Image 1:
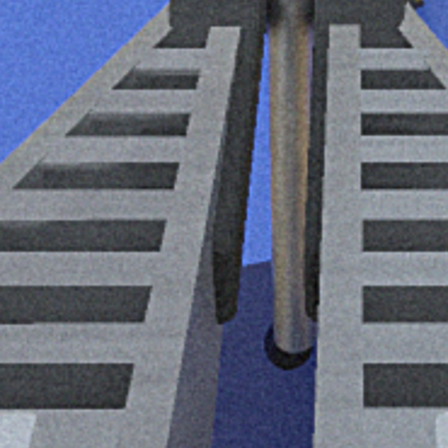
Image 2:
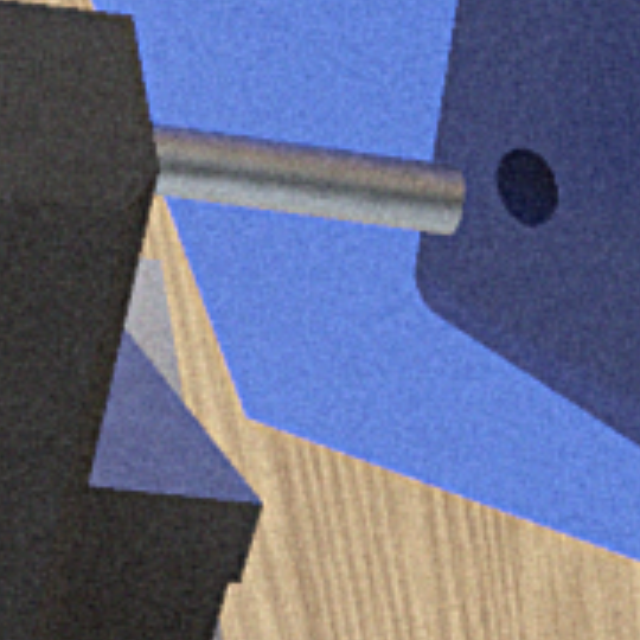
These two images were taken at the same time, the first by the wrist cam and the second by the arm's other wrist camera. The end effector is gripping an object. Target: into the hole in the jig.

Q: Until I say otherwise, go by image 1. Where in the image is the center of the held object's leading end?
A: (295, 333)

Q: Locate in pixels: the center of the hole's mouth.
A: (288, 342)

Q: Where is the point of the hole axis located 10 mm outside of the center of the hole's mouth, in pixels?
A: (284, 323)

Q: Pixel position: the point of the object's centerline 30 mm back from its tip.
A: (292, 94)

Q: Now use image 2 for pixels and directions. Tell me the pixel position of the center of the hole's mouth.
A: (526, 187)

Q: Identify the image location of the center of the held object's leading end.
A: (451, 199)

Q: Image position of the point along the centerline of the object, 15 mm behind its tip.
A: (219, 167)

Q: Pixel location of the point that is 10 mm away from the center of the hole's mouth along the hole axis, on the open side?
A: (414, 215)

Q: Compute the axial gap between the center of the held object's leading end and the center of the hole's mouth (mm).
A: 7.7 mm

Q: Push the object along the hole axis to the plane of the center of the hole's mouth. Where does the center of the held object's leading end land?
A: (536, 178)

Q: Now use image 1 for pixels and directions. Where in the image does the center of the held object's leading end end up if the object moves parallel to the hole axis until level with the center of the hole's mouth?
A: (298, 347)

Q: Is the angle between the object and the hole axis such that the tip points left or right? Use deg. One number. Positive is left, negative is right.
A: 1

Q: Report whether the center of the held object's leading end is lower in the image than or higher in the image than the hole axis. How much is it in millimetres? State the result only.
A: Lower, 0.5 mm

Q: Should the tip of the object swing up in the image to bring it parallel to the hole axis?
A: Yes

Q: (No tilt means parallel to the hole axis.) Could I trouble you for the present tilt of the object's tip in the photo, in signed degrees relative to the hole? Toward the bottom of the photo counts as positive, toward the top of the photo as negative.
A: +30°

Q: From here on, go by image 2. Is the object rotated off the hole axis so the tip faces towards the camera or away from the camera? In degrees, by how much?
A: Towards, 22 deg

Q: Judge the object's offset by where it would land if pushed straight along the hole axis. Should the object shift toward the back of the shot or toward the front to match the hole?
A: Toward the back
